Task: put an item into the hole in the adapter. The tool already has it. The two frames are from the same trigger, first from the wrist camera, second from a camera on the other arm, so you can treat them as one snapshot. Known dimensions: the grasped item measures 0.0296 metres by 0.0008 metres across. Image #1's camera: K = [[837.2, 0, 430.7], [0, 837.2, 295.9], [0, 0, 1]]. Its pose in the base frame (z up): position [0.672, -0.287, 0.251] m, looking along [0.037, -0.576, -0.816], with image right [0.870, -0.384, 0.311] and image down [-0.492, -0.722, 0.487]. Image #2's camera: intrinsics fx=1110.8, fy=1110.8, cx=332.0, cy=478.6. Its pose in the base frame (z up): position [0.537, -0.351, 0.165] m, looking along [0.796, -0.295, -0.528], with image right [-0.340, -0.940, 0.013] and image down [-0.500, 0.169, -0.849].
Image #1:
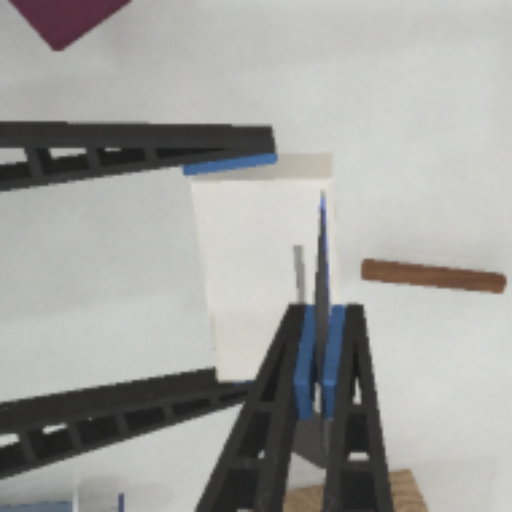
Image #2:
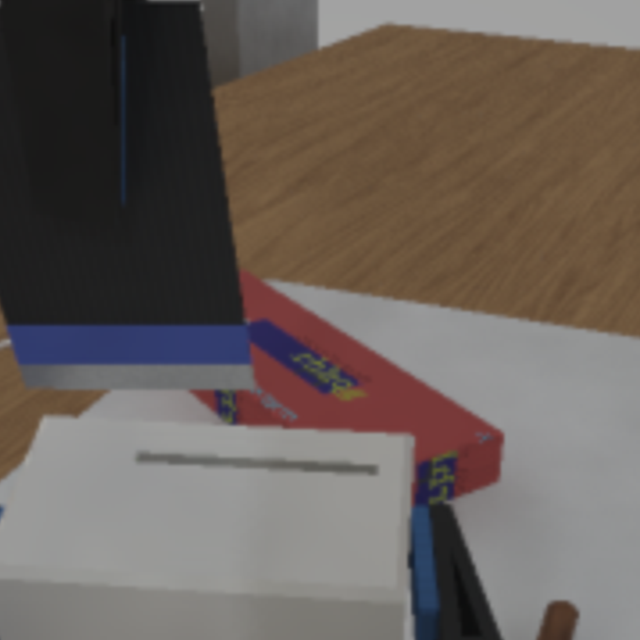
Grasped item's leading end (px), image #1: (326, 258)
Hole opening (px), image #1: (302, 307)
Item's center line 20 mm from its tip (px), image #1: (324, 304)
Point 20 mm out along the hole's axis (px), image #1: (300, 359)
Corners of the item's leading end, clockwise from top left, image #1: (321, 192), (325, 192), (331, 319), (327, 319)
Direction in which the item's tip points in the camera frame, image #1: [-0.09, -0.46, 0.88]
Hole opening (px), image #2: (256, 461)
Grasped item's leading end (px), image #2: (139, 387)
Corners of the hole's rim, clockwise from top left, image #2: (138, 450), (377, 463), (377, 473), (135, 460)
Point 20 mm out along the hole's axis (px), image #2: (246, 332)
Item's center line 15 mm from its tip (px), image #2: (116, 289)
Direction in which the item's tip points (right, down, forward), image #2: [0.06, 0.71, 0.70]
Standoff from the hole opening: 6 mm
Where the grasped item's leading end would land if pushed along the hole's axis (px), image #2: (146, 424)
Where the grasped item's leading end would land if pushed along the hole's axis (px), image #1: (326, 244)

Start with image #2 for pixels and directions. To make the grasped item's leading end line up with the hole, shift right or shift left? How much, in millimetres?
13 mm right

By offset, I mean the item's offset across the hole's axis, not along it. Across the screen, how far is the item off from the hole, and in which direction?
13 mm to the left

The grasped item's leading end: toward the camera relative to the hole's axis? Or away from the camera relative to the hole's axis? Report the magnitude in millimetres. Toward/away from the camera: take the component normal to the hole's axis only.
10 mm away

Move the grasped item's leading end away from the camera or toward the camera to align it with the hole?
Toward

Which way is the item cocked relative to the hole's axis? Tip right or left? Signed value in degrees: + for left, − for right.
-3.2

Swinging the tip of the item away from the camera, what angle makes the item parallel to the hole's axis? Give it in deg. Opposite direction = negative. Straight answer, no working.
-0.2

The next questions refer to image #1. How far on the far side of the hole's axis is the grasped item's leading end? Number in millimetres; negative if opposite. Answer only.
-16

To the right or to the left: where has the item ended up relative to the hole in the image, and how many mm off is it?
To the right, 5 mm
